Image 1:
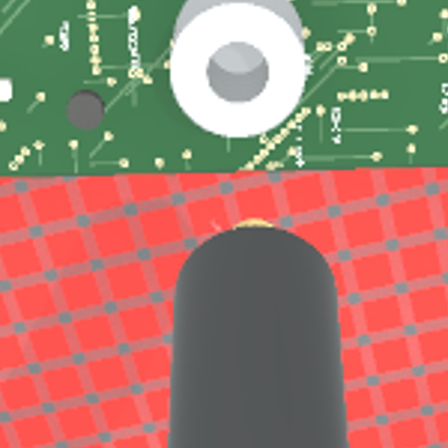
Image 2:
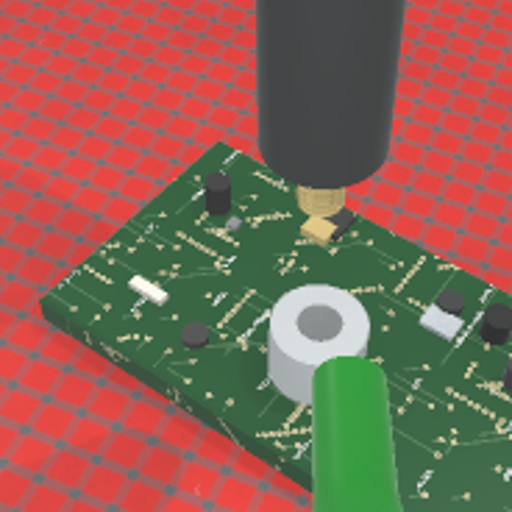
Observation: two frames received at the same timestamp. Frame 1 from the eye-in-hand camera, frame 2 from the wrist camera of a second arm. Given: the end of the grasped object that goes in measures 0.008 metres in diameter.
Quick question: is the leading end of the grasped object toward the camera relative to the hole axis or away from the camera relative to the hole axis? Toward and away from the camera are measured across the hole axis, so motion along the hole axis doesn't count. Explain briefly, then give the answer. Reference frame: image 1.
Image 1: tip at (254, 245), hole at (237, 72)
Image 2: tip at (320, 200), hole at (319, 322)
Let g be the gap along the axis, d the offset away from image 1's camera, and s the offset to the right in image 1
s ≈ 2.6 mm
In image 1 it looks 21.7 mm out along the axis: 0.31 g + 0.95 d - 0.02 s = 21.7
In image 2 it looks 20.0 mm out along the axis: 0.6 g - 0.69 d - 0.41 s = 20.0
Solving: g = 44.7 mm, d = 8.3 mm
=> Away

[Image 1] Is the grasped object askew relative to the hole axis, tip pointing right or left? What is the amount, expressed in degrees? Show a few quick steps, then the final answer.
Tip at (254, 245)
30 mm back along its center line: (256, 366)
If it were straight, that would be at (255, 351)
The difference has a component of 1.9 px right
At about 8.65 px/mm, that's 1.9 / 8.65 = 0.2 mm
Its back end leans asin(0.2 / 30) = 0° that way
=> 0°

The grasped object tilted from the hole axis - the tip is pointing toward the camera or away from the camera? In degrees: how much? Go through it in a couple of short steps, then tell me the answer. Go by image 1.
Tip at (254, 245)
30 mm back along its center line: (256, 366)
If it were straight, that would be at (255, 351)
The difference has a component of 15.4 px away from the camera
At about 7.69 px/mm, that's 15.4 / 7.69 = 2.0 mm
Its back end leans asin(2.0 / 30) = 4° that way, so its tip points toward the camera
=> Toward, 4°

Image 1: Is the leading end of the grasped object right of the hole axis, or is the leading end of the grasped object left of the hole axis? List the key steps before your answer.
Tip at (254, 245), hole at (237, 72)
Gap along the axis ≈ 44.8 mm
Pushed straight in, it lands at (254, 125)
Its miss has a component of 17.0 px right
Scale that way ≈ 6.56 px/mm
Offset = 17.0 / 6.56 = 2.6 mm
=> Right

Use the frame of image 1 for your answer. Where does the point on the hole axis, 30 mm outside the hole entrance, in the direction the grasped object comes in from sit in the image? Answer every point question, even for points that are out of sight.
(236, 143)

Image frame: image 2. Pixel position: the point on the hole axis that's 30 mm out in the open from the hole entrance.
(330, 224)

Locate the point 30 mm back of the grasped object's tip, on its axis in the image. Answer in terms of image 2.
(327, 60)

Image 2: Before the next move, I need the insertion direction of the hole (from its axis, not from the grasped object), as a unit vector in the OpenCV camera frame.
[-0.05, 0.63, 0.78]

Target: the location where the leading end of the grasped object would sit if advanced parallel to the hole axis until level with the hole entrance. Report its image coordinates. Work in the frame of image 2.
(306, 355)

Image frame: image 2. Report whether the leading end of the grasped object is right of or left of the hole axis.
Left

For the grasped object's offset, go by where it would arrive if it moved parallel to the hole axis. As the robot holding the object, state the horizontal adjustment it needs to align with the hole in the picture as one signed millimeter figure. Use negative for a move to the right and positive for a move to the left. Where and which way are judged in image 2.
-2.1 mm

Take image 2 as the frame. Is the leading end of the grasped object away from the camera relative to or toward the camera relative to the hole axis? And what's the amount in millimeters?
Toward, 8.4 mm

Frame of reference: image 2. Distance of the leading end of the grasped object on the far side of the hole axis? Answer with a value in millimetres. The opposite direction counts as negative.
-8.4
